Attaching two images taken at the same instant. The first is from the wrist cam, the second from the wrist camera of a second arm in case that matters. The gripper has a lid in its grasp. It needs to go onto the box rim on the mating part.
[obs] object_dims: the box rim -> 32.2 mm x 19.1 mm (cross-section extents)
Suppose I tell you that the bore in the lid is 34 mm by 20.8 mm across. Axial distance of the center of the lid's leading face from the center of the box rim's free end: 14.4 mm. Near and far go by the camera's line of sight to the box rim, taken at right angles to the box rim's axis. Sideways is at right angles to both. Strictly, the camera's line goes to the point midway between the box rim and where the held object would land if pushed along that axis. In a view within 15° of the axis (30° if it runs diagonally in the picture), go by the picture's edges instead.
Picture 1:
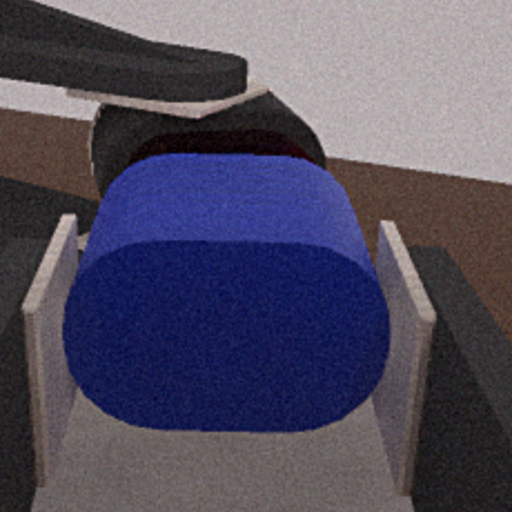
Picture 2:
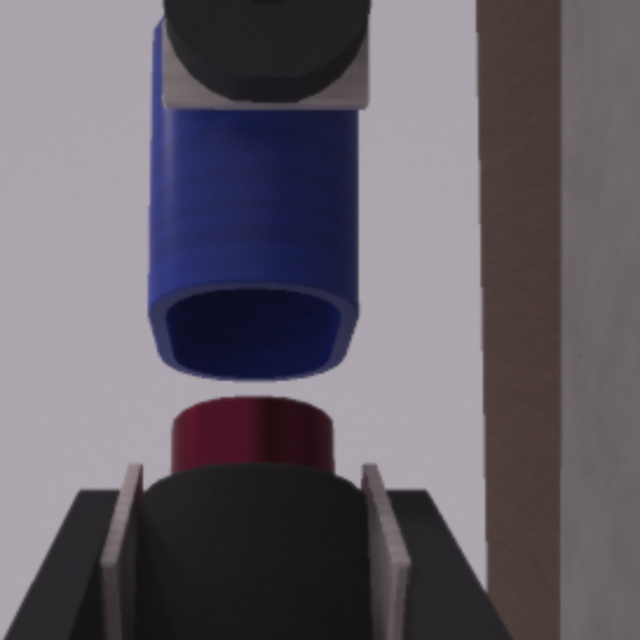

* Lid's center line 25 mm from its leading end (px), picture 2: [254, 150]
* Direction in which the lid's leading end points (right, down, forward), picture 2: [-0.01, 1.00, -0.10]

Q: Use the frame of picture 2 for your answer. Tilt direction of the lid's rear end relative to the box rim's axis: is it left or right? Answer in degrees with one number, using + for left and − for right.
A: -1

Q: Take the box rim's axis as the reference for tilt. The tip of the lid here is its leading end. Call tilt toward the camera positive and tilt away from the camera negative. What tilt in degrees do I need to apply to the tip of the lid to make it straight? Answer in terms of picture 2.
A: +12°

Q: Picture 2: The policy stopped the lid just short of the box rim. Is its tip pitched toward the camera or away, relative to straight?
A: Its tip is pitched away from the camera.
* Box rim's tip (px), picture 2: [251, 455]
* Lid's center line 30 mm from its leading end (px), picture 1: [225, 326]
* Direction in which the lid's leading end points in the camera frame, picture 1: [0.02, -0.44, 0.90]
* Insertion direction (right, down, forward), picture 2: [0.00, 0.95, -0.30]
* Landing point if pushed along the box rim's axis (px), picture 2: [253, 444]

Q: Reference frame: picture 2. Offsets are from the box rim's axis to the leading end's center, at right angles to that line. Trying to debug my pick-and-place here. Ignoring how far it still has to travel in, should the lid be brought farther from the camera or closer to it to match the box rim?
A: Farther
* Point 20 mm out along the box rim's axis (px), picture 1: [256, 247]
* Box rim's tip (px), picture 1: [228, 203]
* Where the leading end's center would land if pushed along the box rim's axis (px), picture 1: [207, 204]
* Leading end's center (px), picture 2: [252, 339]
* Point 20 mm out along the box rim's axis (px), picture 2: [251, 315]
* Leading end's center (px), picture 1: [225, 236]
